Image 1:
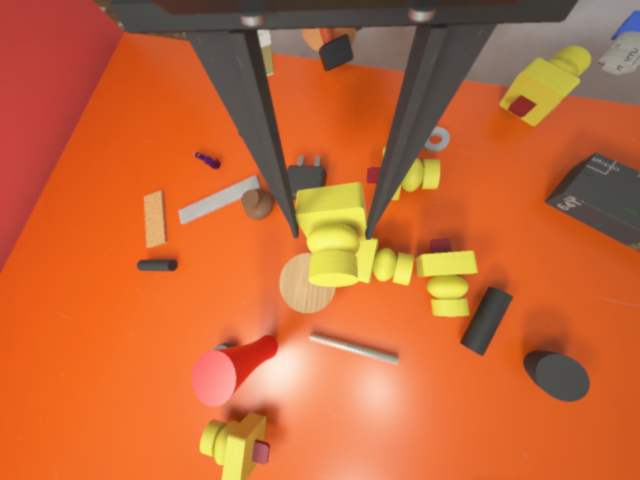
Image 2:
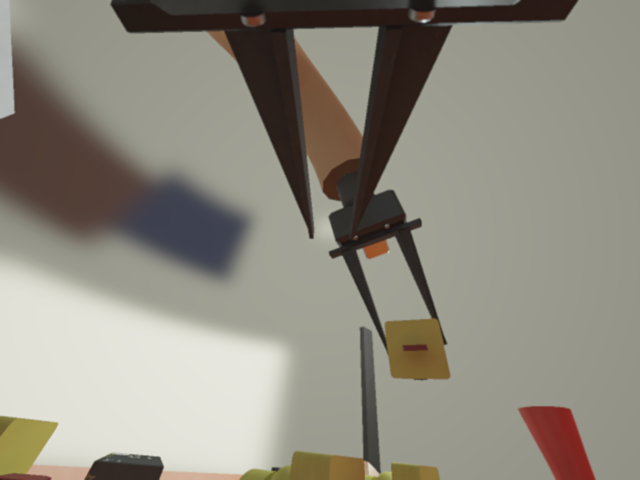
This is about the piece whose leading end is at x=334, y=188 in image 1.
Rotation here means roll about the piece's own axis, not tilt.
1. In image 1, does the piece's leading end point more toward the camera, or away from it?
Away
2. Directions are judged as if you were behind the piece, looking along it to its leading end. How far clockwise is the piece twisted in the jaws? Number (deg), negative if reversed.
-12.4
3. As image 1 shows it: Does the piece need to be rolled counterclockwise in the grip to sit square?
No
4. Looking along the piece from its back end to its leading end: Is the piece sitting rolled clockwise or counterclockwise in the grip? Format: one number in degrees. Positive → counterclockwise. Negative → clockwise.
12.4
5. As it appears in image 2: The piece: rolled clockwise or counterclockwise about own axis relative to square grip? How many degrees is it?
Clockwise, 12.4 degrees
